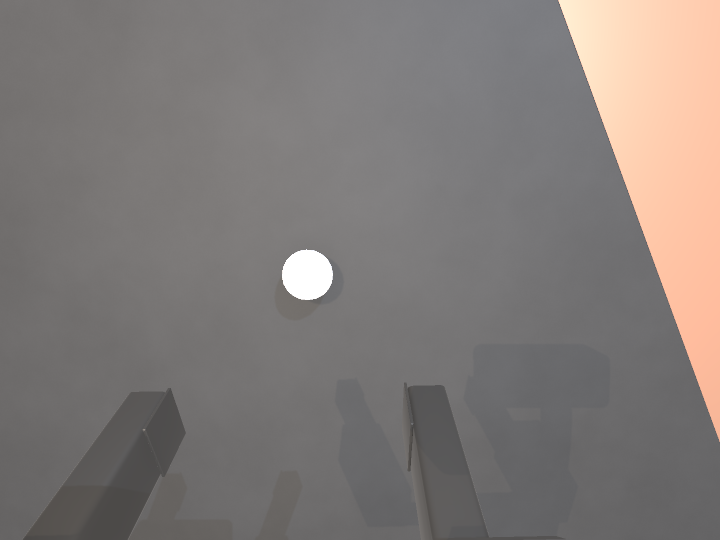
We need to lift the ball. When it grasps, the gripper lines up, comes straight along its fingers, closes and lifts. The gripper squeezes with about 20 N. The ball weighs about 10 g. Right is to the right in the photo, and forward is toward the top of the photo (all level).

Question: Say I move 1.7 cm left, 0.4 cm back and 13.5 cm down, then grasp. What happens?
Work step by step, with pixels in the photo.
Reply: Open fingertips: [253, 313] and [353, 311]
Their height above the table: 0.9 cm
Way in: clear.
Between the pads: nothing. They close 0.2 cm to the side of it.
Answer: The fingers miss it, and close on air.
